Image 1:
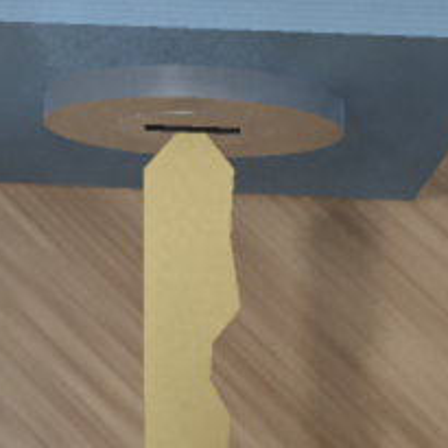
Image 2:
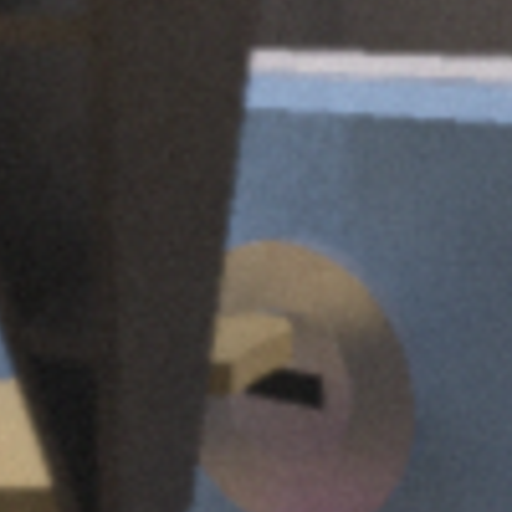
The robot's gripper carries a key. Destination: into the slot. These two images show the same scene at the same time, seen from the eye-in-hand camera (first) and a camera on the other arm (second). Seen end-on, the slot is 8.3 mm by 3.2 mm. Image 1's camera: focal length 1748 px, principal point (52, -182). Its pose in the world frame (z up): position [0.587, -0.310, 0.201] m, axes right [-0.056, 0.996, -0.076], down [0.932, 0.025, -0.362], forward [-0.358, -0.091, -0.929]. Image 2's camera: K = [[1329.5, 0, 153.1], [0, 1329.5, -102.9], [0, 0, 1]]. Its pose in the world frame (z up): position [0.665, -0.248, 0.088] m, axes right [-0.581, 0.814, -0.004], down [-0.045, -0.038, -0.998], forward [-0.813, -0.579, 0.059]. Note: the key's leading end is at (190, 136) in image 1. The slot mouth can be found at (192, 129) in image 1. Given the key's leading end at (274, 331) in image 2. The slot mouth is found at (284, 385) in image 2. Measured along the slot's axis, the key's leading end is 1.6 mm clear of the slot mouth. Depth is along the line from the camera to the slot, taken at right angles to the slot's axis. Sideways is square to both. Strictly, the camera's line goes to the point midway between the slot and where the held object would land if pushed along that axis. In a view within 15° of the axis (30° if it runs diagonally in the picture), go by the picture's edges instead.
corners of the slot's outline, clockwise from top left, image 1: (144, 123), (240, 127), (240, 134), (145, 131)
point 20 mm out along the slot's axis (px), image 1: (185, 370)
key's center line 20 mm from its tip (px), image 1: (194, 387)
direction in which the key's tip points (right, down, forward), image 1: [0.02, -0.93, 0.36]
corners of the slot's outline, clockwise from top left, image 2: (245, 359), (323, 374), (324, 411), (245, 395)
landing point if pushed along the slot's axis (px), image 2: (282, 327)
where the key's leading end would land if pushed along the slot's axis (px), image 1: (191, 117)
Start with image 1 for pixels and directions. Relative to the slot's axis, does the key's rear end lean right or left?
right
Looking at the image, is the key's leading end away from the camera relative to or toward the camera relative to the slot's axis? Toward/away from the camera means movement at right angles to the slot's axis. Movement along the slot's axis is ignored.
toward
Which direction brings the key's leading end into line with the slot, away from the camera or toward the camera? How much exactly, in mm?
away, 5.2 mm
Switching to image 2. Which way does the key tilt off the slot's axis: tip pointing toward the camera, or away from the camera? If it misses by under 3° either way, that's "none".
none
